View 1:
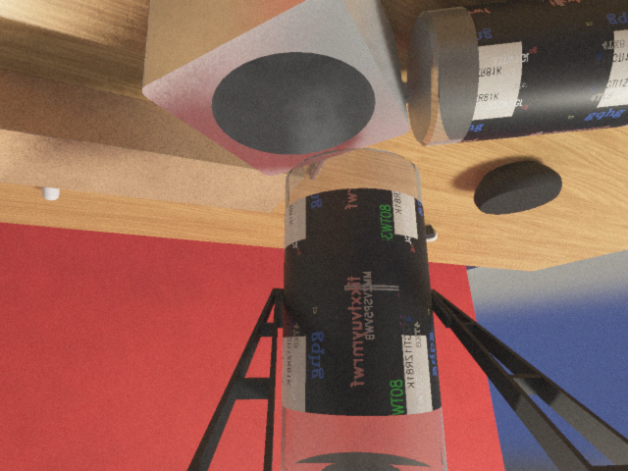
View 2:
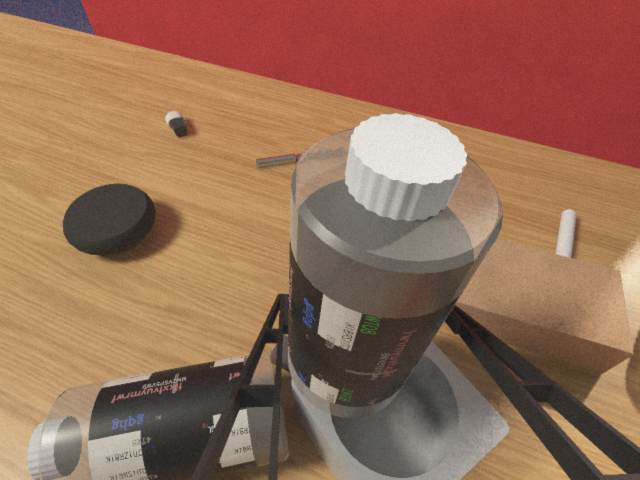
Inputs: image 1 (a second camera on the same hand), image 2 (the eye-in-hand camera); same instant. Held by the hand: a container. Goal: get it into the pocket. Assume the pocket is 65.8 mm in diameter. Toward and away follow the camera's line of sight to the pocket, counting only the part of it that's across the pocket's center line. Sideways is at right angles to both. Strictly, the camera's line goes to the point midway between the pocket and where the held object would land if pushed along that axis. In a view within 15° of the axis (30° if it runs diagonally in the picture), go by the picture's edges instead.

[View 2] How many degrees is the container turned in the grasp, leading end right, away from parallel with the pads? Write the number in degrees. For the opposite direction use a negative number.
0
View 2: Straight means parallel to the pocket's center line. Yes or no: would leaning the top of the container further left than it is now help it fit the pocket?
yes
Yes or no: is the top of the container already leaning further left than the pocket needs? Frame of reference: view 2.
no
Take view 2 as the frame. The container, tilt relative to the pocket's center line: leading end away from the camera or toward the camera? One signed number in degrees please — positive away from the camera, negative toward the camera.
-3
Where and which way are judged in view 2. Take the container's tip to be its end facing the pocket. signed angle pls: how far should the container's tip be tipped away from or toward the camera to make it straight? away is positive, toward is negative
+3°
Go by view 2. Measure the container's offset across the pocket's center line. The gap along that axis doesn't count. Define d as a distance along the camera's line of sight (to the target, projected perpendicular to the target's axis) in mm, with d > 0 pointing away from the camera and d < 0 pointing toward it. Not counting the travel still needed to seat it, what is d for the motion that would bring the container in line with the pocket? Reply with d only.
-4.4
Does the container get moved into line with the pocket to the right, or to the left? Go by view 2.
right
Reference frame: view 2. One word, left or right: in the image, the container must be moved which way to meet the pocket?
right
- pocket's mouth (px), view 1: [294, 113]
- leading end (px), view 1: [351, 178]
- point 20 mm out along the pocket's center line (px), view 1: [297, 156]
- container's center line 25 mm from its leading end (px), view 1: [353, 233]
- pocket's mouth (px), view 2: [393, 403]
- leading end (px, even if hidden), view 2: [346, 357]
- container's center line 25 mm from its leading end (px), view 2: [353, 333]
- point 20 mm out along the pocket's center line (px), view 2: [400, 390]
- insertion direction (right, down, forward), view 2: [-0.02, 0.63, 0.78]
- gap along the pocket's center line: 21.9 mm
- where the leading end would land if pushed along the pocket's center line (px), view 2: [343, 373]
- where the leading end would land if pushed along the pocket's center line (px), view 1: [347, 135]
